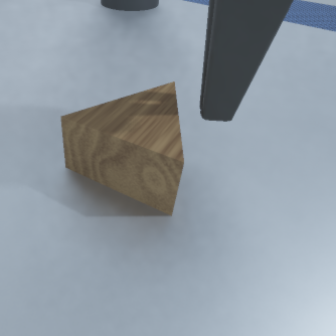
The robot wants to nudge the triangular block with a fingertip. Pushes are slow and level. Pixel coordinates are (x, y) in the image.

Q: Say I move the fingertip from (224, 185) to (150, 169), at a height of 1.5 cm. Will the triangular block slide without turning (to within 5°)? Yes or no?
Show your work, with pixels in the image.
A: In the image, it goes mostly left.
The center of mass is at (136, 142).
The push's line passes below the center of mass.
Pushing left, below the center of mass, turns it clockwise.
Answer: No
